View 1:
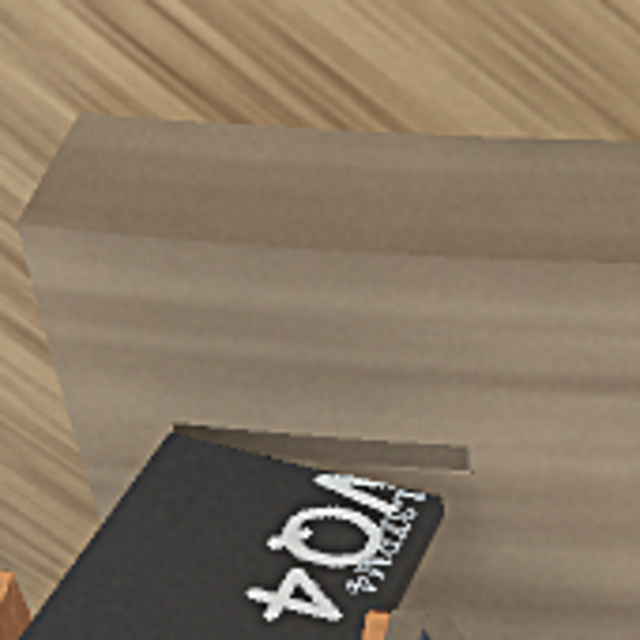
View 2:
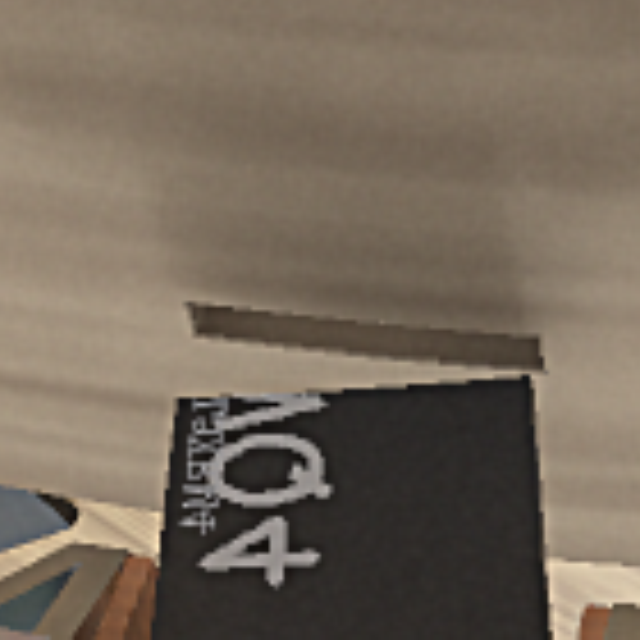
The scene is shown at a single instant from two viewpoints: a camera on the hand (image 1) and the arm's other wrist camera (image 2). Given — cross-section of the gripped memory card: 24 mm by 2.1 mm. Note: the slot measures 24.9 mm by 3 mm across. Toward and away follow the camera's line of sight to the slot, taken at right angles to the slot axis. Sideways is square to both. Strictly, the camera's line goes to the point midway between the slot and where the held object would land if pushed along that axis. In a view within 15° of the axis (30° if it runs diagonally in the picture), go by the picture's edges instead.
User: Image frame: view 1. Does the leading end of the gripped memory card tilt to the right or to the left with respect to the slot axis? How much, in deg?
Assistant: 13° right

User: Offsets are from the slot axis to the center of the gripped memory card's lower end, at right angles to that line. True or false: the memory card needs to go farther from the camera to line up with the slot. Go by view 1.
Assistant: True

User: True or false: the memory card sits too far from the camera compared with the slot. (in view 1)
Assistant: False

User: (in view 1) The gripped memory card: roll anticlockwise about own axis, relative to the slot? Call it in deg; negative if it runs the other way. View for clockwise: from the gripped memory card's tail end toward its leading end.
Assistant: 1
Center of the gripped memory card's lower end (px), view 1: (303, 472)
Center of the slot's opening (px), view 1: (318, 450)
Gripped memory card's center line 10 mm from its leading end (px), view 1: (252, 556)
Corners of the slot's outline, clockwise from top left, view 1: (171, 424), (466, 447), (469, 472), (177, 448)
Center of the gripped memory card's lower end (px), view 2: (354, 397)
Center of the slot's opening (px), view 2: (361, 339)
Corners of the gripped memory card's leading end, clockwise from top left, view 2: (177, 396), (530, 372), (534, 393), (184, 416)
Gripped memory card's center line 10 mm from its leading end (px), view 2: (351, 512)
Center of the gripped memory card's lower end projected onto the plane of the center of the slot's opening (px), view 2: (369, 355)
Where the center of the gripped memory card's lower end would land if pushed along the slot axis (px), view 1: (312, 437)
